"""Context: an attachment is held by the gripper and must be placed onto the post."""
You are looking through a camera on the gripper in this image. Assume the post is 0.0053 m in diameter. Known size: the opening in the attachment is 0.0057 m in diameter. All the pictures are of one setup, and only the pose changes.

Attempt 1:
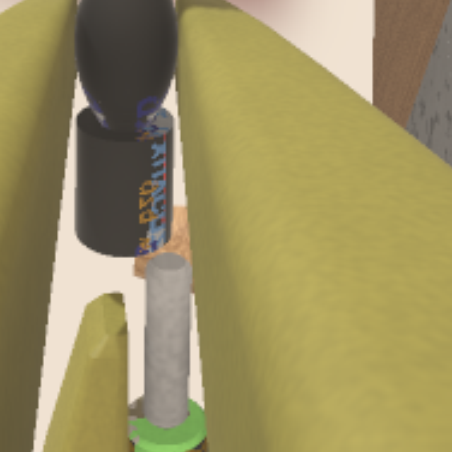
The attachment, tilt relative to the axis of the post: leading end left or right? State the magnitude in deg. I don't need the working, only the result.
0.0°
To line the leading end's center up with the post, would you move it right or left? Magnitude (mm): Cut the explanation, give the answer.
5.4 mm right
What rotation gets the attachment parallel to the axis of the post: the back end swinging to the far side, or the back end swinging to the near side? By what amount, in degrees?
0.0°
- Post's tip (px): x=169, y=261
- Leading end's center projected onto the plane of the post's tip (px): x=123, y=236
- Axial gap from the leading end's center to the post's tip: 0.6 mm

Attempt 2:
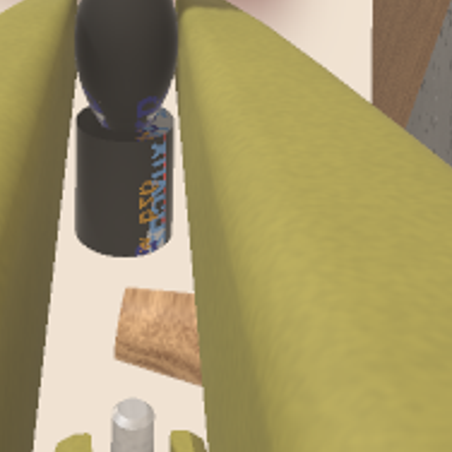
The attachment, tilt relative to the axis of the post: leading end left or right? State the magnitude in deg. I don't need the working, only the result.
0.0°
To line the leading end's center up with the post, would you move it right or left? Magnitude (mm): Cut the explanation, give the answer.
1.5 mm right
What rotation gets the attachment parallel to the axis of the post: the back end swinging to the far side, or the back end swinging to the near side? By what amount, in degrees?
0.0°
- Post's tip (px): x=133, y=408
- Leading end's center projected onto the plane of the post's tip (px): x=121, y=406
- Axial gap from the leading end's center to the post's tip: 23.3 mm

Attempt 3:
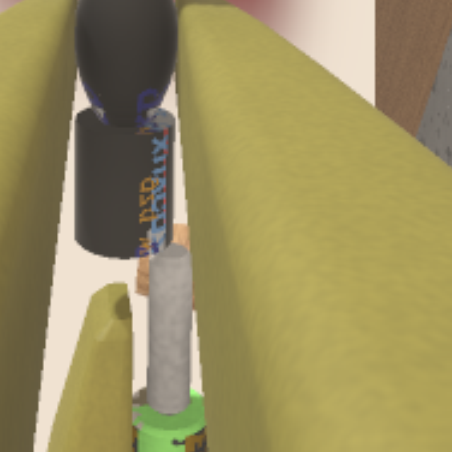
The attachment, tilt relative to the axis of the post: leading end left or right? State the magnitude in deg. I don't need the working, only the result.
0.1° right
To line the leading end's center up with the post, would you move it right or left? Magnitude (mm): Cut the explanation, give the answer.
5.6 mm right
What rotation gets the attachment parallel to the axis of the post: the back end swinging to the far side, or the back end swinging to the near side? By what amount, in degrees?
3.4° to the near side
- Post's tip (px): x=171, y=250
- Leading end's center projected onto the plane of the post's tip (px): x=123, y=260
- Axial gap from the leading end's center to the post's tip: 2.8 mm
